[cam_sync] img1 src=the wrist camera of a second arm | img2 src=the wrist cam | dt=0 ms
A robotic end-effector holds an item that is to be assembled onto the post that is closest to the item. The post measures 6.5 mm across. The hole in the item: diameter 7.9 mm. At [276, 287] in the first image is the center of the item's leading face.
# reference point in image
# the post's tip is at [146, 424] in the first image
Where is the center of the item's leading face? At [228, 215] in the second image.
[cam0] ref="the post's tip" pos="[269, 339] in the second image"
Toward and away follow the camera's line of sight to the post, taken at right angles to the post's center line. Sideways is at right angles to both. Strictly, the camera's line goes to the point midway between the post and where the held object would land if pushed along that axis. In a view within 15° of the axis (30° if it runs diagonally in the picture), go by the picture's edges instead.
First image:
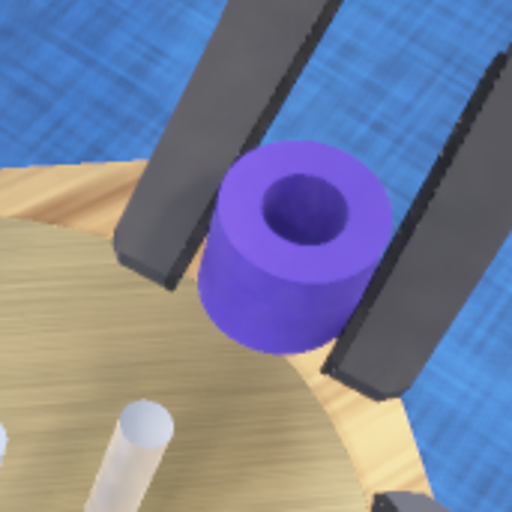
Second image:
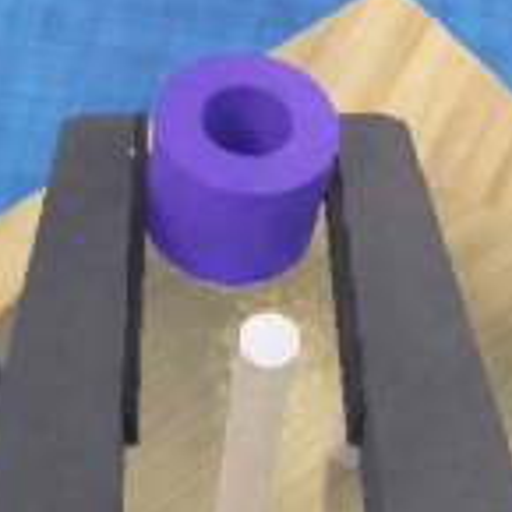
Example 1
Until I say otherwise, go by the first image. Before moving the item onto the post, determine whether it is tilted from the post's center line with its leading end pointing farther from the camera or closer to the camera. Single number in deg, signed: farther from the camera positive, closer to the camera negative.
+4
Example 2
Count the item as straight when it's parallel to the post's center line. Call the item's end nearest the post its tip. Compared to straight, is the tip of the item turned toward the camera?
No
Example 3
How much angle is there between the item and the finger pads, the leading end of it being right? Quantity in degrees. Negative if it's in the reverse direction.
+6
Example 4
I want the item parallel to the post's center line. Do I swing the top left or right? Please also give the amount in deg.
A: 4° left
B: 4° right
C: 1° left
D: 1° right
B
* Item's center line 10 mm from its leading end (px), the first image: [297, 230]
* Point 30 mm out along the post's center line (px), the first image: [207, 281]
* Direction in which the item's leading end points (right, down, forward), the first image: [0.01, 0.46, 0.89]
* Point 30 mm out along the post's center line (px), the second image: [295, 186]
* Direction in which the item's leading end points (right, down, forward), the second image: [-0.10, 0.61, 0.78]
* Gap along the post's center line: 29.8 mm
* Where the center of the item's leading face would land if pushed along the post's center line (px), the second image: [212, 366]
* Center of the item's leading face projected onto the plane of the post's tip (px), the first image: [204, 428]
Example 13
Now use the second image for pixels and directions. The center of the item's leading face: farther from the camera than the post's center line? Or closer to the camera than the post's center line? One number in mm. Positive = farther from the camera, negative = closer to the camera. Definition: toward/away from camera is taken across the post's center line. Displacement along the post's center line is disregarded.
-4.1
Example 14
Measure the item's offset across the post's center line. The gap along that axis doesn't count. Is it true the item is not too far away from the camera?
Yes
